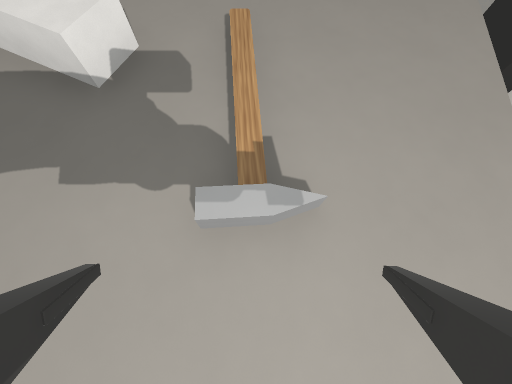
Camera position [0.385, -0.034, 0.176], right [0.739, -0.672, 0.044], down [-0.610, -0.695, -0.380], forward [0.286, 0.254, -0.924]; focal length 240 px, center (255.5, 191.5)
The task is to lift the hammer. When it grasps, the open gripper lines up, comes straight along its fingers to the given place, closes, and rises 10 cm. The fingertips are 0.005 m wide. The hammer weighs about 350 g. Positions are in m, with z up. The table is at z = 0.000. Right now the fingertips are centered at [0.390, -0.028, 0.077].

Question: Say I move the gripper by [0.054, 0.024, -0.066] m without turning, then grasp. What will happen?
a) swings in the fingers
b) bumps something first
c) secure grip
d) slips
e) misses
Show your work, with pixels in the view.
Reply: Open fingertips: [203, 198] and [352, 200]
Their height above the table: 0.011 m
Way in: a finger hits the hammer at [197, 207].
Answer: b
